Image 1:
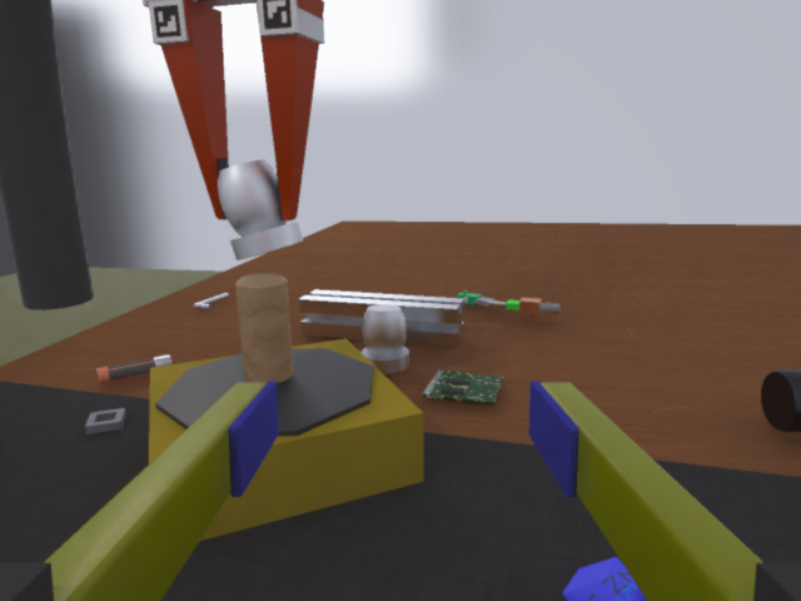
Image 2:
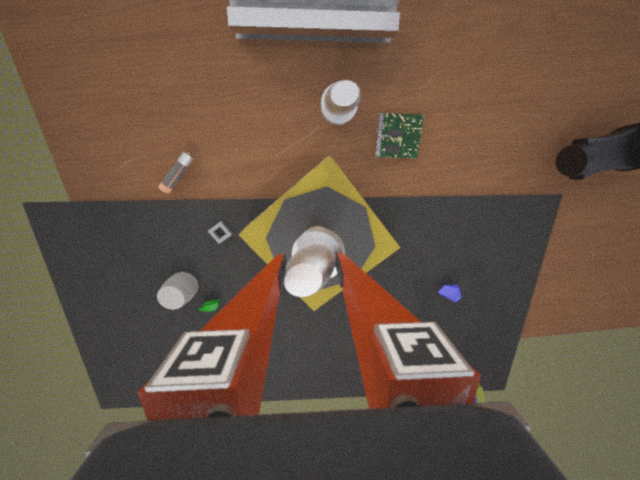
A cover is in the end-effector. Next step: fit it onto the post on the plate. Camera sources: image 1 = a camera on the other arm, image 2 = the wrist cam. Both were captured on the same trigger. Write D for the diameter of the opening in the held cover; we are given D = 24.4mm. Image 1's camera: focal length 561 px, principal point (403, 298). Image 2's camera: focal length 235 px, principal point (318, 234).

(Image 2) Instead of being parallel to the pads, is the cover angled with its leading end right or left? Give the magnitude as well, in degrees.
15° right
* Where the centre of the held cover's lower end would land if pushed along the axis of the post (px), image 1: (272, 272)
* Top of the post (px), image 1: (261, 277)
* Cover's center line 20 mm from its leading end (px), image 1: (257, 209)
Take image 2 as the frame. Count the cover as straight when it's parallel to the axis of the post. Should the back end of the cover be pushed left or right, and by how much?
Right, 15°
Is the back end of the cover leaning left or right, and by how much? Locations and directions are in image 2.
Left, 15°
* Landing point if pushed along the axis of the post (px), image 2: (319, 245)
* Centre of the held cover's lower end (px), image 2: (320, 251)
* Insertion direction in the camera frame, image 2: [-0.04, -0.30, 0.95]
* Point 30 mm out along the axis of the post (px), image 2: (321, 278)
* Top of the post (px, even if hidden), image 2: (319, 259)
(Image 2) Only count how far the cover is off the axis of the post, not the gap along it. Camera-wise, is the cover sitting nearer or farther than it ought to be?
nearer
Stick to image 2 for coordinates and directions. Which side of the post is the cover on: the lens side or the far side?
the lens side
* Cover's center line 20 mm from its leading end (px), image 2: (312, 263)
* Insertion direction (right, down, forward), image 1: [0.02, 0.97, 0.26]
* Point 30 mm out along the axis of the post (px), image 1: (255, 212)
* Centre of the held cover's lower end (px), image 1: (270, 250)
